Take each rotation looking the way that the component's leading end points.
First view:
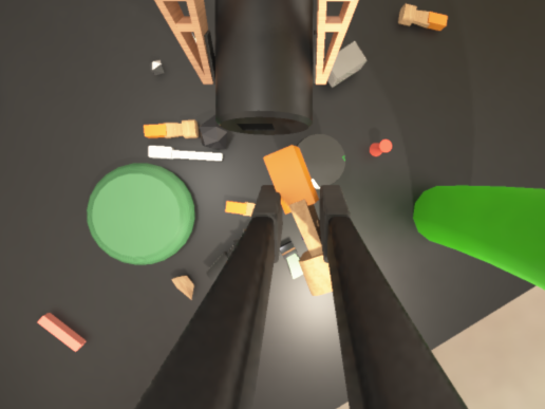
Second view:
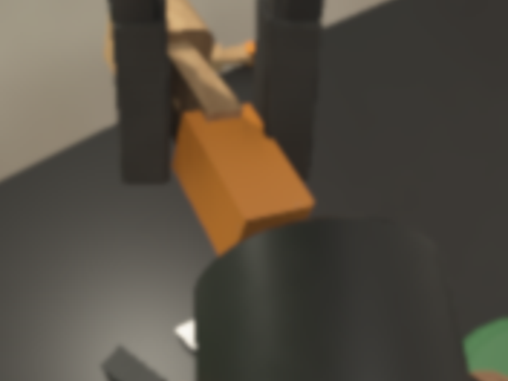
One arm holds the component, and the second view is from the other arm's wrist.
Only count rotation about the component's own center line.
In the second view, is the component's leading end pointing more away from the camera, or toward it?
Toward
